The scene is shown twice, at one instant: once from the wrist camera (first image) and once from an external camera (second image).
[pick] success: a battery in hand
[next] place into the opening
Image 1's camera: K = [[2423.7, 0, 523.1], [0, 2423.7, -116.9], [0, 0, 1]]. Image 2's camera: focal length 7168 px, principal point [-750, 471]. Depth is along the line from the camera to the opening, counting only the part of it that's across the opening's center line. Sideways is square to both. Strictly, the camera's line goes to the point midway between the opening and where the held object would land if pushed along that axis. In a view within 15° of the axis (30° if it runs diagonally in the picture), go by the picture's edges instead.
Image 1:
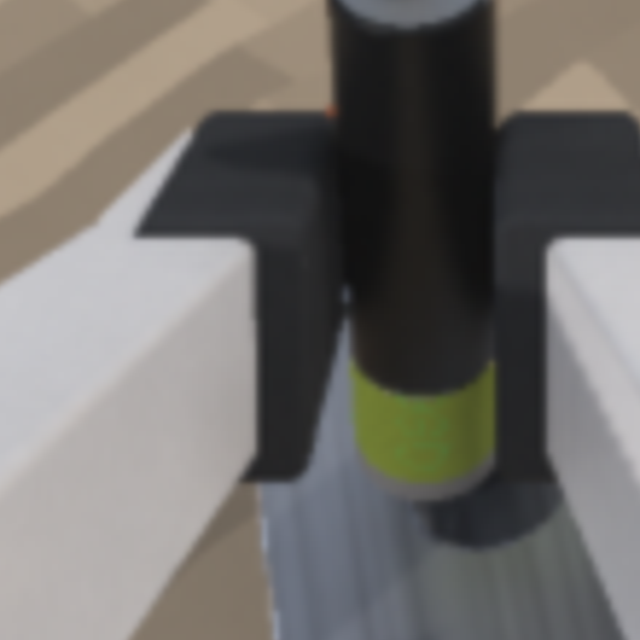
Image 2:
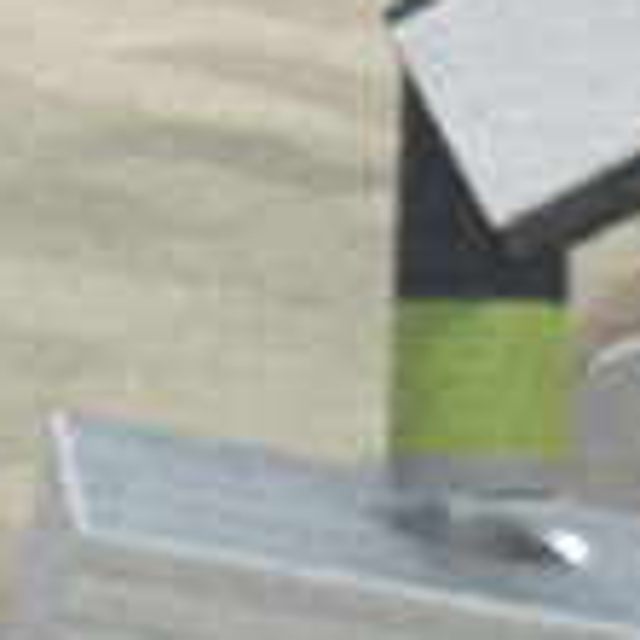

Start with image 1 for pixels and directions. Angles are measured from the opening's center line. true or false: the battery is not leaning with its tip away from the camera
true
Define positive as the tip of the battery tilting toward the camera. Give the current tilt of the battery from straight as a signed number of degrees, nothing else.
4
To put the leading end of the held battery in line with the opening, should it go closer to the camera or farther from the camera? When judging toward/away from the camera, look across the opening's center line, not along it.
Closer
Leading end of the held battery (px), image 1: [427, 445]
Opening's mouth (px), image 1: [486, 467]
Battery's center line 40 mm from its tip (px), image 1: [412, 24]
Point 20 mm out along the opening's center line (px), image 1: [413, 324]
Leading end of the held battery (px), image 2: [472, 496]
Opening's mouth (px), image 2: [478, 532]
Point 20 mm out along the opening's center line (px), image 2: [550, 208]
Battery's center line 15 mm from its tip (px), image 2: [482, 242]
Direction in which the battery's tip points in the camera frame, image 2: [-0.04, 1.00, -0.02]
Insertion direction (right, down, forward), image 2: [-0.17, 0.95, 0.24]
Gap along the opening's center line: 0.0029 m
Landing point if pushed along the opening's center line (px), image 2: [462, 542]
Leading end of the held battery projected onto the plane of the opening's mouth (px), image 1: [437, 464]
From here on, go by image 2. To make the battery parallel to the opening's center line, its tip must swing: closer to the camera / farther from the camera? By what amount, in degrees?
Farther, 14°
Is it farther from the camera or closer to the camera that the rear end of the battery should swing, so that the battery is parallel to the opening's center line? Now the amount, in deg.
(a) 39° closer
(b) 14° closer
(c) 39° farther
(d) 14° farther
b
